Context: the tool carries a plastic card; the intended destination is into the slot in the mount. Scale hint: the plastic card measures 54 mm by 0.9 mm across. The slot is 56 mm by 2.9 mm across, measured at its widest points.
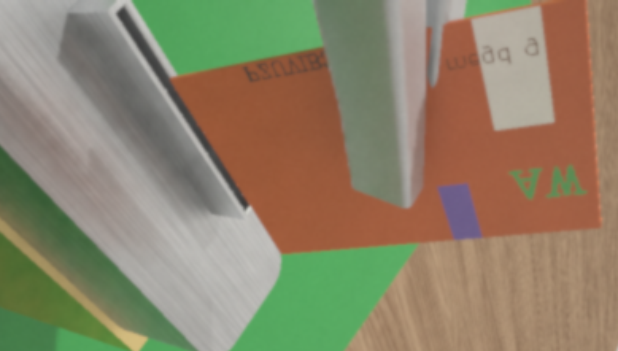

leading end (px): (232, 177)
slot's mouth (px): (194, 123)
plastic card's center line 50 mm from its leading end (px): (425, 152)
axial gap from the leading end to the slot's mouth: 8.8 mm
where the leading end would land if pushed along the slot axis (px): (207, 173)
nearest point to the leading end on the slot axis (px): (221, 126)
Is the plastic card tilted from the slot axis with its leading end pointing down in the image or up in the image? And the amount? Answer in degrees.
down, 12 deg
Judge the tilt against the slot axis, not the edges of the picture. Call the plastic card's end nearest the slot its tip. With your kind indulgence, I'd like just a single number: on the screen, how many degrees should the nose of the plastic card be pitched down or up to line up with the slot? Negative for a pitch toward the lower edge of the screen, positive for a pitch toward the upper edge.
+12°
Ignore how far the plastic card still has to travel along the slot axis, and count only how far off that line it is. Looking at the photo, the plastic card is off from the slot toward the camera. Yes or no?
No
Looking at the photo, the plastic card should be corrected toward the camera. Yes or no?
Yes
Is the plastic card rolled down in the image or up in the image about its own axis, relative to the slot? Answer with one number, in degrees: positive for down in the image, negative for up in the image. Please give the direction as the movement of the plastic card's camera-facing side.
-1
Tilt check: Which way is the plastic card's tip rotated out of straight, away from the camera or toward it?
The tip is rotated 11° toward the camera.
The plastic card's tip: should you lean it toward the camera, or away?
away
